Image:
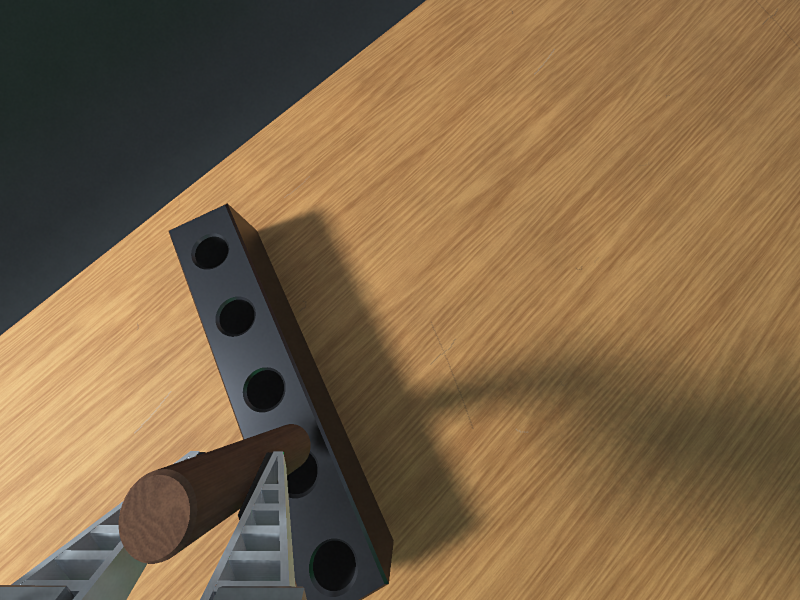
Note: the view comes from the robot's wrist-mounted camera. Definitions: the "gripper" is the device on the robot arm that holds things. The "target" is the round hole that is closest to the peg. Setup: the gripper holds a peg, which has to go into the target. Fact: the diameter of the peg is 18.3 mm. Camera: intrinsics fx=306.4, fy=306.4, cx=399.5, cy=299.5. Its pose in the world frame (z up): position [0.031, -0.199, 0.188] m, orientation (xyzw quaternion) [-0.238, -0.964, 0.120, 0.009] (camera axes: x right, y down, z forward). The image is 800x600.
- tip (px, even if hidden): (290, 446)
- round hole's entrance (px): (296, 472)
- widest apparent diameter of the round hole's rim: 45 px
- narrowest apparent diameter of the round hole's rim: 40 px
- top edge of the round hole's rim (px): (298, 450)
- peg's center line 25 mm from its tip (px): (260, 462)
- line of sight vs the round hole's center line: 24°
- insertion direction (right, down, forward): [0.04, 0.24, 0.97]
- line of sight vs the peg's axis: 26°
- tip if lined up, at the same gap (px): (287, 480)
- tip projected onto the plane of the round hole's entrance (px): (299, 441)
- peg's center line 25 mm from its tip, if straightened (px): (263, 462)
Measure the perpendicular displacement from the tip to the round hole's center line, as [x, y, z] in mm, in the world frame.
[6.4, 11.6, 0.0]
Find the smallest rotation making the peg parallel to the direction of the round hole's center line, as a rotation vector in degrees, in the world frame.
[-1, -3, 0]
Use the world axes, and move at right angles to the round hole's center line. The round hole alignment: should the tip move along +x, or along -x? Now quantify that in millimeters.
6 mm +x
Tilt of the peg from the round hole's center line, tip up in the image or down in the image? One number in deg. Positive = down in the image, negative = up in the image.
0
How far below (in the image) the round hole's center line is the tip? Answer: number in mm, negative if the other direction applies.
-13
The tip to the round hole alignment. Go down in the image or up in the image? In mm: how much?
13 mm down
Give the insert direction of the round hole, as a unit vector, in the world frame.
[0.00, 0.00, -1.00]
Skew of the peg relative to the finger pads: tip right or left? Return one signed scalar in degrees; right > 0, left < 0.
5
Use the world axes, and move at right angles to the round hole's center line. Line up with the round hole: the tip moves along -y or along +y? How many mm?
12 mm +y
